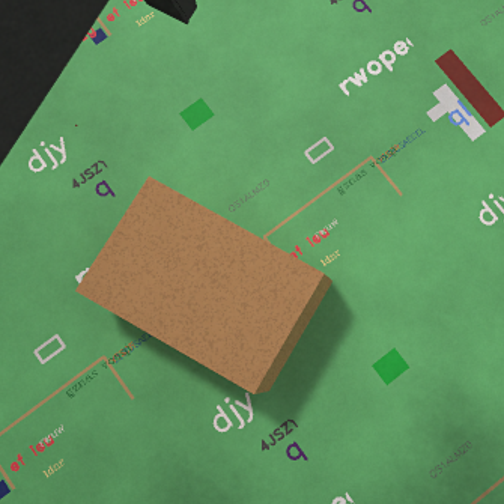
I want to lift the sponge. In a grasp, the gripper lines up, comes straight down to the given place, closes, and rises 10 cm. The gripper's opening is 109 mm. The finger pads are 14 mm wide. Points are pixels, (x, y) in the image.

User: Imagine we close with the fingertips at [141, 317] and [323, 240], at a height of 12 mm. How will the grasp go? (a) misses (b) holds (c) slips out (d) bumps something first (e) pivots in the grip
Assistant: d
